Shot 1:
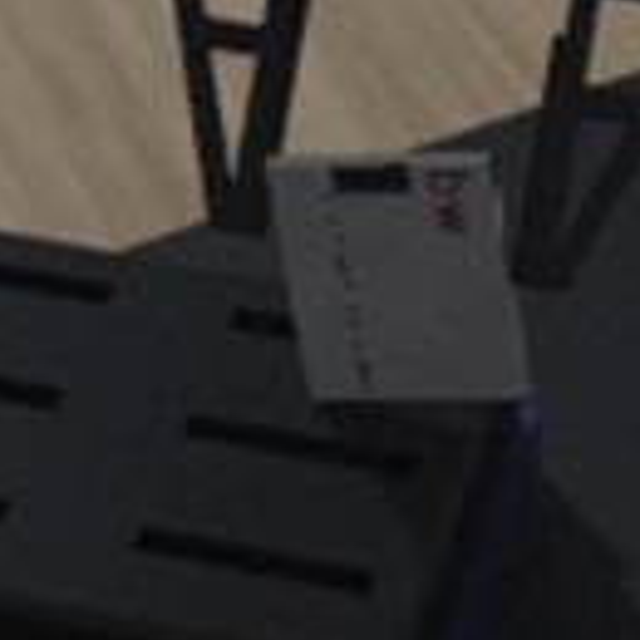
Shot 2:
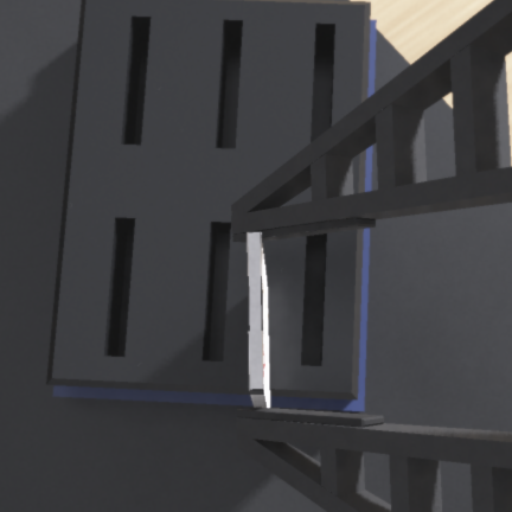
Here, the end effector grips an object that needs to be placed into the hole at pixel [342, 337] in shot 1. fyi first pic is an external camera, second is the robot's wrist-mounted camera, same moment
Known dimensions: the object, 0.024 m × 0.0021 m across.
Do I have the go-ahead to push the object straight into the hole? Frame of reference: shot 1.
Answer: Not yet. Tilt the object's upper end 9.0° right, pivoting on its leading end. Roll it 4.4° clockwise, as seen from its upper end. Shift the object 8.6 mm left and 11.2 mm away from the camera. Then push it straight in.

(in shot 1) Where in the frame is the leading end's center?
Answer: (420, 394)

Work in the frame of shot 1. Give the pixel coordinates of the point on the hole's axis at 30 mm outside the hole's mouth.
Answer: (344, 124)

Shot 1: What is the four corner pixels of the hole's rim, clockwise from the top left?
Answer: (235, 306), (459, 347), (451, 369), (226, 328)

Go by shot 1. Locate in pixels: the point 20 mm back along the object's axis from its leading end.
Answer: (394, 249)

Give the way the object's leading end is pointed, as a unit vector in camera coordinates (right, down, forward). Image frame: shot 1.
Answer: [0.15, 0.85, 0.51]

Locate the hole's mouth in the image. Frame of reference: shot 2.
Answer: (314, 295)

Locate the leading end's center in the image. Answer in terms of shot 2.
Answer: (262, 353)

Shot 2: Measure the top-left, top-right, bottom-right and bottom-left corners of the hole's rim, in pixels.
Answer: (306, 225), (327, 226), (321, 366), (300, 365)

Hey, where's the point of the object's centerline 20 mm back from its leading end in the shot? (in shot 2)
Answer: (258, 327)

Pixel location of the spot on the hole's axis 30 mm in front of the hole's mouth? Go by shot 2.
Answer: (317, 274)

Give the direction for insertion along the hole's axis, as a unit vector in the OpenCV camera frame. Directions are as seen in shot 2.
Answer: [0.02, 0.18, 0.98]

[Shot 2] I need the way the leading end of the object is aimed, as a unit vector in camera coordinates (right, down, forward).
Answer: [0.01, 0.33, 0.94]

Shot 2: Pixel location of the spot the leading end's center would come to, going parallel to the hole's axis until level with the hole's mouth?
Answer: (263, 353)

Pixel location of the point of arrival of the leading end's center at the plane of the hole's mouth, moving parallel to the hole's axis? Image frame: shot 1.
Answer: (420, 408)

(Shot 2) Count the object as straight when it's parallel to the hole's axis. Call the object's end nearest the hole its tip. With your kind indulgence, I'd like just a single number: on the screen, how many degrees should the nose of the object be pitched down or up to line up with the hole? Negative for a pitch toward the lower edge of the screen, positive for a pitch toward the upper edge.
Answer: +9.2°
